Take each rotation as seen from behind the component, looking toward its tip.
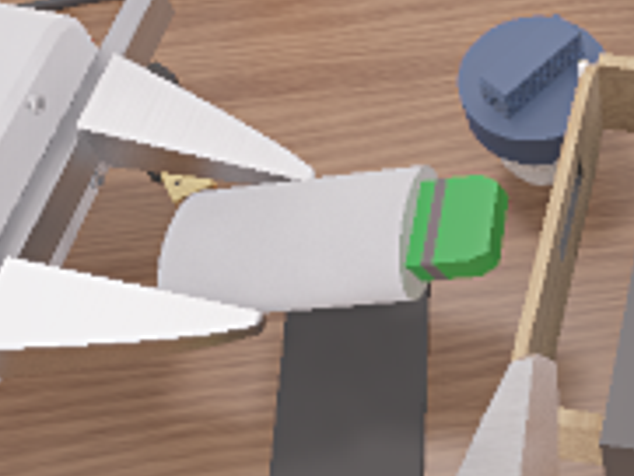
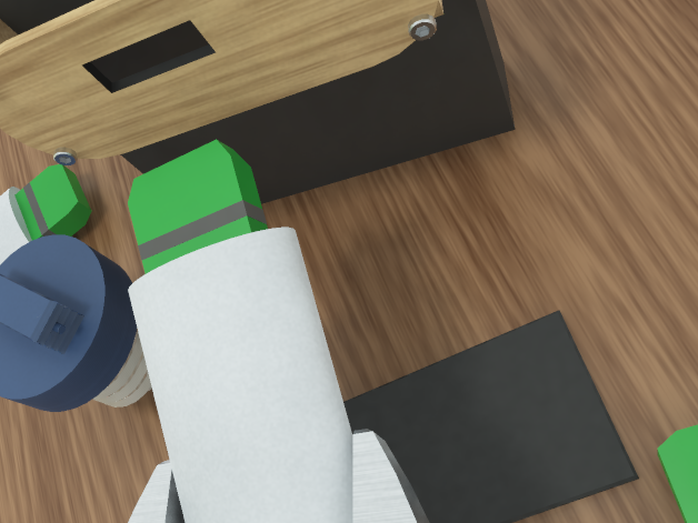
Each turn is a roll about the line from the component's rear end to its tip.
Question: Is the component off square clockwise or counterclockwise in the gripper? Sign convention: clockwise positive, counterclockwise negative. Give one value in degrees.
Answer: +1
